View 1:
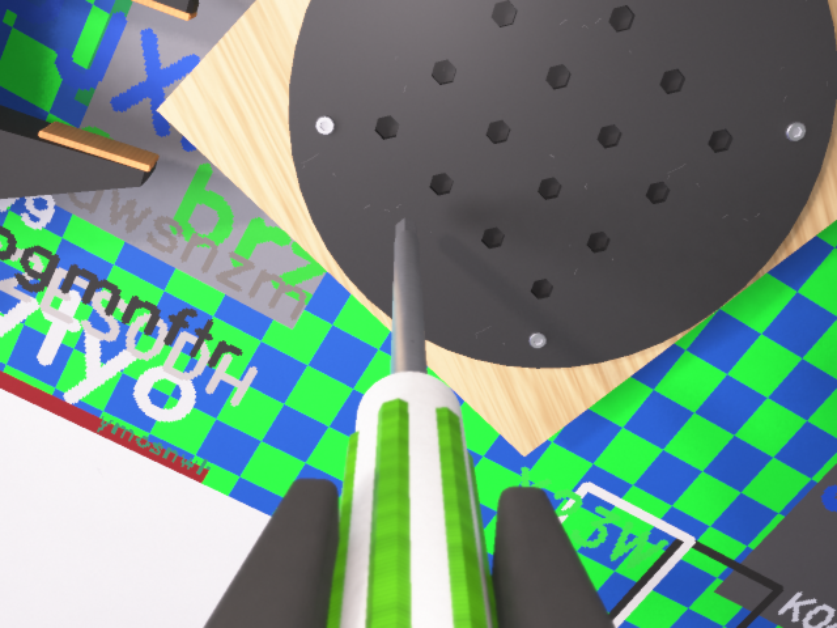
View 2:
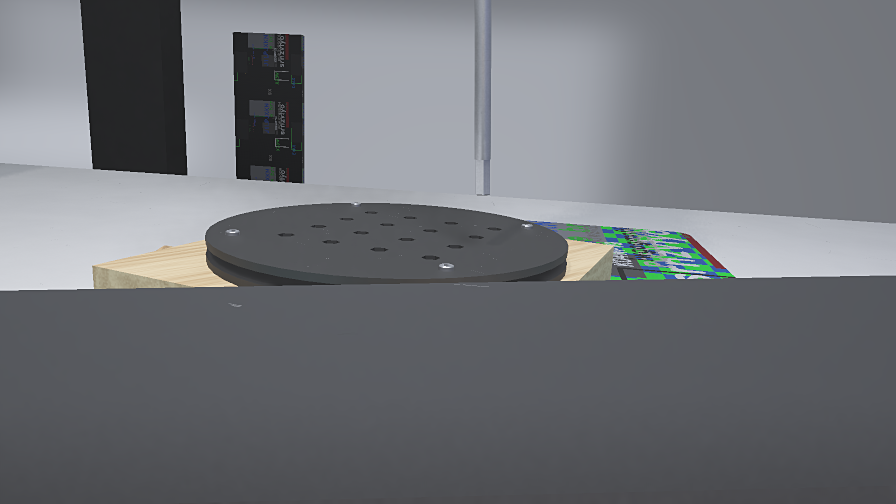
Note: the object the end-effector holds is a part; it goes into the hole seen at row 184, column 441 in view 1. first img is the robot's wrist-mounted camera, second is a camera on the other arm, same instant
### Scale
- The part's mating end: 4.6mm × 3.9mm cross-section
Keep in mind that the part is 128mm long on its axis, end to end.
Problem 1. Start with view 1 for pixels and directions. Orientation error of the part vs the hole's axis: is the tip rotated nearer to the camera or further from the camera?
Further
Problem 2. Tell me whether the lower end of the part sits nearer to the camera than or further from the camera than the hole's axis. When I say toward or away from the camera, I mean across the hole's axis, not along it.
Further
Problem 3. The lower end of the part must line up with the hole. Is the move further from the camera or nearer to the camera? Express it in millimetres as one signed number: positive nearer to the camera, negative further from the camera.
4.6
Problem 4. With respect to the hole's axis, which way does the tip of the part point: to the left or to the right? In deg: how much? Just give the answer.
Left, 2 degrees
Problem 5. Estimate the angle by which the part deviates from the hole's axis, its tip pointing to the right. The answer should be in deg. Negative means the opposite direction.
-2
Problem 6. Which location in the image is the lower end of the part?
[406, 228]
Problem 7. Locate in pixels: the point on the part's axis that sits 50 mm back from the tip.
[408, 319]
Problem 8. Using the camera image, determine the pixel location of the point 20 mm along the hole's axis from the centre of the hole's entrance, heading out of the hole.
[442, 211]
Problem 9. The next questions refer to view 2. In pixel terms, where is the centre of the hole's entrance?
[455, 246]
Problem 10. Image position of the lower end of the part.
[482, 194]
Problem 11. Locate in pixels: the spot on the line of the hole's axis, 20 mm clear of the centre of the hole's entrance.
[458, 179]
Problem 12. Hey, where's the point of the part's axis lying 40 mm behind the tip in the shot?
[482, 48]
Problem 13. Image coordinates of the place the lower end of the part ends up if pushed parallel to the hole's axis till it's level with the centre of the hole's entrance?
[479, 251]
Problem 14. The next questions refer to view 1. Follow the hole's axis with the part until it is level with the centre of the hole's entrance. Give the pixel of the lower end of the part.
[408, 204]
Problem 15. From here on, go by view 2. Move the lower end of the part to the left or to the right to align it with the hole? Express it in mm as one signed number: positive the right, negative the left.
-7.1
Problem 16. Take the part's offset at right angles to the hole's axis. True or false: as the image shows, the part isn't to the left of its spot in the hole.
True
